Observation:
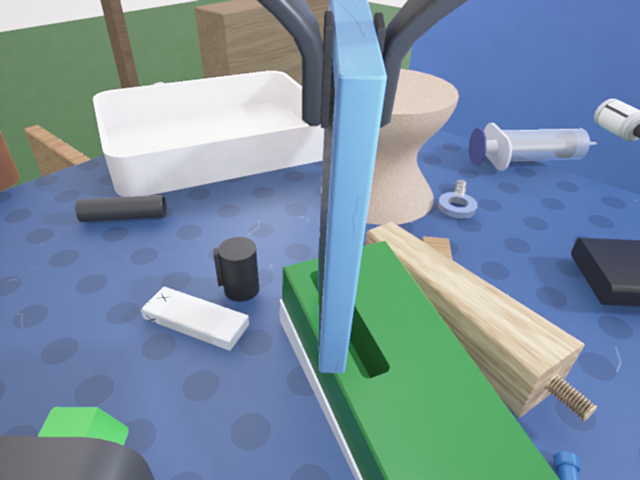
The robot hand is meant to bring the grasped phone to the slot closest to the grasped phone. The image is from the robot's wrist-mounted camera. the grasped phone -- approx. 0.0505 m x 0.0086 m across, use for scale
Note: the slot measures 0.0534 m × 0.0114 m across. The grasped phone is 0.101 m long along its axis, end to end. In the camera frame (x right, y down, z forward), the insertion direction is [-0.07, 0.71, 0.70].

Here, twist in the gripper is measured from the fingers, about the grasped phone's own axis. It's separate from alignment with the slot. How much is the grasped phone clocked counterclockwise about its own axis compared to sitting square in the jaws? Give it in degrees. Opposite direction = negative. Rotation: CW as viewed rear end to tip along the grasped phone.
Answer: 0
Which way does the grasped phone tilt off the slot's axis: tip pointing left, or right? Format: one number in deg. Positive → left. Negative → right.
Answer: -2
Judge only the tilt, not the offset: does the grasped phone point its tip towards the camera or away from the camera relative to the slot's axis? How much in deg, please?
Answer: away, 1°
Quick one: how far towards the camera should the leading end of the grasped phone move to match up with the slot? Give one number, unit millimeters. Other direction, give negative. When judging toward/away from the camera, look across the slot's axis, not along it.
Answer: -6
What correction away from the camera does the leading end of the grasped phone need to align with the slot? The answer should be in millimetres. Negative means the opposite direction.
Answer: 6
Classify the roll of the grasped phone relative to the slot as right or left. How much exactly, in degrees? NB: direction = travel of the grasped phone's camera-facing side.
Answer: left, 22°
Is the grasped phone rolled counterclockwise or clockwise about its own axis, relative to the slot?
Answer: clockwise
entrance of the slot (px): (346, 317)
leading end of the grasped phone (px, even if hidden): (330, 310)
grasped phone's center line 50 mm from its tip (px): (338, 207)
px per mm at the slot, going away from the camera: 2.1
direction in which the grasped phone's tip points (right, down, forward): [-0.03, 0.71, 0.71]
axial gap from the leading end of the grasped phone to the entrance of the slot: 11 mm
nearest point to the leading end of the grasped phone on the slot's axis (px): (349, 299)
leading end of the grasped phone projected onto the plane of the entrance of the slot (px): (327, 327)
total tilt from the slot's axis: 2°
